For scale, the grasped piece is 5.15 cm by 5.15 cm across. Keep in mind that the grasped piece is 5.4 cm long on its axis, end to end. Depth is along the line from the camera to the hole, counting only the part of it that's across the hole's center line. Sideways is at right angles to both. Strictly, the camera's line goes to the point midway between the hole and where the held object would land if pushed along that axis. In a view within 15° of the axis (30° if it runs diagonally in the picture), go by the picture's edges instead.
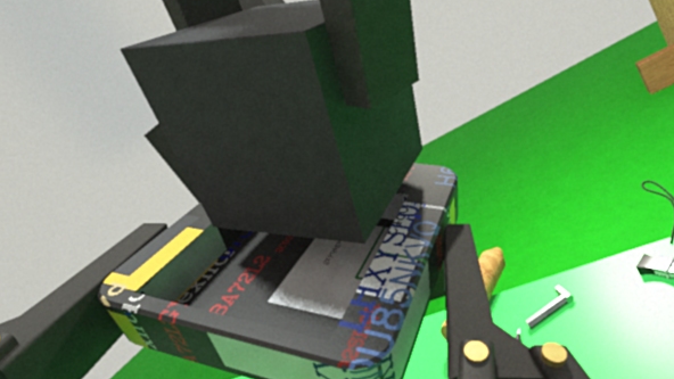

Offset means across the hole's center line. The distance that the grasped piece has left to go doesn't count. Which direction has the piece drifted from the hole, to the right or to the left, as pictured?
It has drifted to the right.

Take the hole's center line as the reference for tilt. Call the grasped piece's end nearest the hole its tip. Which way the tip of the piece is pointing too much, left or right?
It points too much to the right.

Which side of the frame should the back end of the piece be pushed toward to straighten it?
Right

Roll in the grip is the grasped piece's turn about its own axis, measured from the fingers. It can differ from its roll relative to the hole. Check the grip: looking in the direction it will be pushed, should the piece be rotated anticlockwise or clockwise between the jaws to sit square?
It should be rotated clockwise between the jaws.

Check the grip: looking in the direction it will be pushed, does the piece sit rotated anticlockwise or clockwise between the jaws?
It sits rotated anticlockwise between the jaws.

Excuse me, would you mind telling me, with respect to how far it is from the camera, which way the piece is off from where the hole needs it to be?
Too far from the camera

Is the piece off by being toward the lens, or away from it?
Away from the lens, 18.1 mm.

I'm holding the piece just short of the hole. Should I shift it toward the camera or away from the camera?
I should shift it toward the camera.

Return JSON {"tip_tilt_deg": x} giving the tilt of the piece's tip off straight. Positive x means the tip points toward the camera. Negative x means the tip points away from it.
{"tip_tilt_deg": 3}

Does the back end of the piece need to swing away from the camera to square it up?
No

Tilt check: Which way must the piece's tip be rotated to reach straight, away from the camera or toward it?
The tip must be rotated 3° away from the camera.
